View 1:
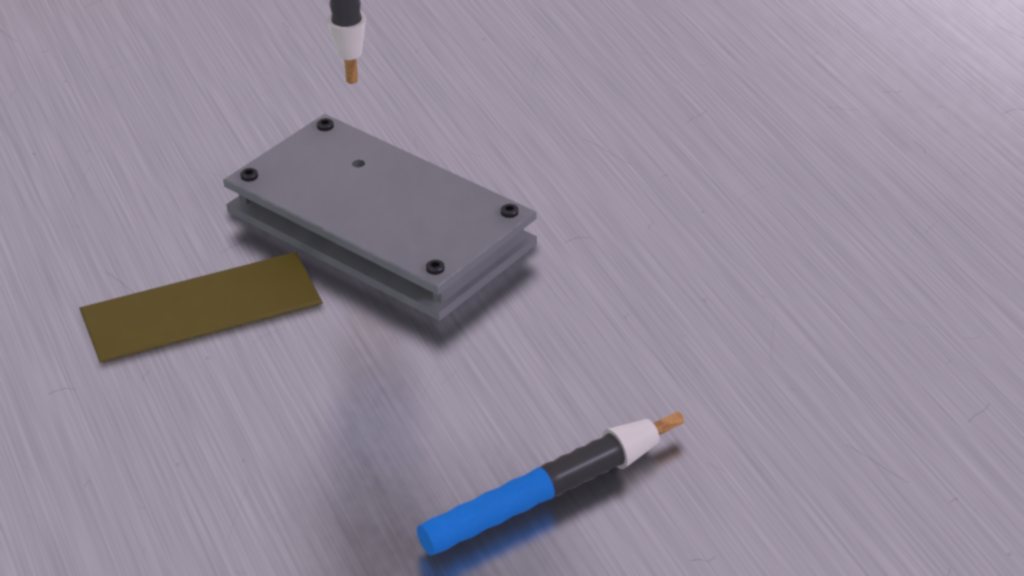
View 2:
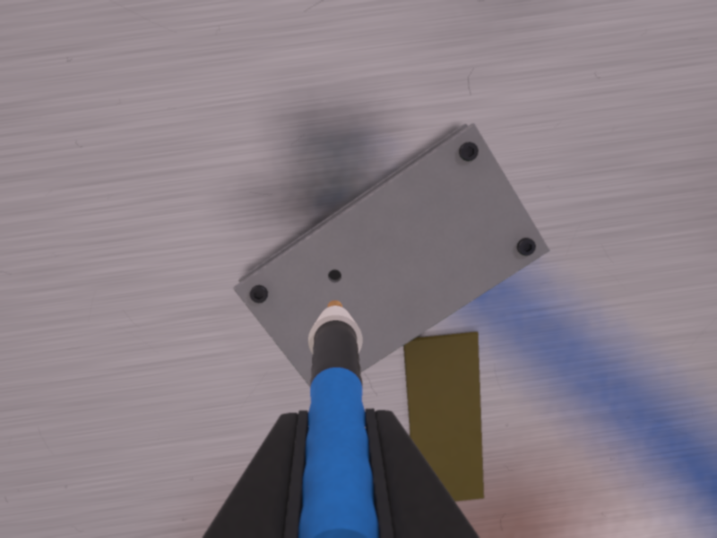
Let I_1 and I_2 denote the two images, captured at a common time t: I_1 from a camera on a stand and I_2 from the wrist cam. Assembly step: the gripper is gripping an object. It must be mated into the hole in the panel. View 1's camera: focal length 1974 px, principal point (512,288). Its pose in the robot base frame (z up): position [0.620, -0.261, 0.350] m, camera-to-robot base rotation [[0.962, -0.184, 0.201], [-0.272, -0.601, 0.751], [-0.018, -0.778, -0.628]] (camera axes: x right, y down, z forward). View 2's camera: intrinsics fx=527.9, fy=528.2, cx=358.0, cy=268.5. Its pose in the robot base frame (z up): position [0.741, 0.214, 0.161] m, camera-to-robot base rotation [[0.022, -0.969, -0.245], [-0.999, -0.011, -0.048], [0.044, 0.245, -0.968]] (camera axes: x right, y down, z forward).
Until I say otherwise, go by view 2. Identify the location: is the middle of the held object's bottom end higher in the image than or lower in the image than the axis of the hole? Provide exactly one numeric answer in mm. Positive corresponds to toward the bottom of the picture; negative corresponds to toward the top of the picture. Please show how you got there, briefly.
Leading end at (334,307), hole at (334,276)
Gap along the axis ≈ 29.1 mm
Pushed straight in, it lands at (334,275)
Its miss has a component of 0.5 px toward the top of the picture
Scale that way ≈ 3.32 px/mm
Offset = 0.5 / 3.32 = 0.2 mm
Final answer: -0.2

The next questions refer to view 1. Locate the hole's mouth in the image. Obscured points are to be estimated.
(358,163)

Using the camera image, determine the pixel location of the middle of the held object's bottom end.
(352,80)

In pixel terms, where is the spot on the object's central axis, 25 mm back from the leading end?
(345,5)

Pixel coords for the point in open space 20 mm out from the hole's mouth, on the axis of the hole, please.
(353,107)

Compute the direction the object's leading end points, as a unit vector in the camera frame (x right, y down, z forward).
[0.03, 0.77, 0.63]

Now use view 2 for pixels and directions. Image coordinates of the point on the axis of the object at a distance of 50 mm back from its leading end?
(336,417)

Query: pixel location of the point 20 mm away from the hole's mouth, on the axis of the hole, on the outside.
(334,296)

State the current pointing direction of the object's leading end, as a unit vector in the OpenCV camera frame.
[-0.05, -0.26, 0.97]

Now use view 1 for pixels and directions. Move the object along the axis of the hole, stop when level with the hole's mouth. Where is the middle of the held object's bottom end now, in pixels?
(358,163)

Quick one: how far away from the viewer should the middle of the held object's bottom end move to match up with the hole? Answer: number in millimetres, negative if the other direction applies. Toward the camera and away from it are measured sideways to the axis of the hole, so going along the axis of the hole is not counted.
0.0

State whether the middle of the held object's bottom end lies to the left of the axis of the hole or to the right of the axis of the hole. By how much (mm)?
Right, 0.1 mm
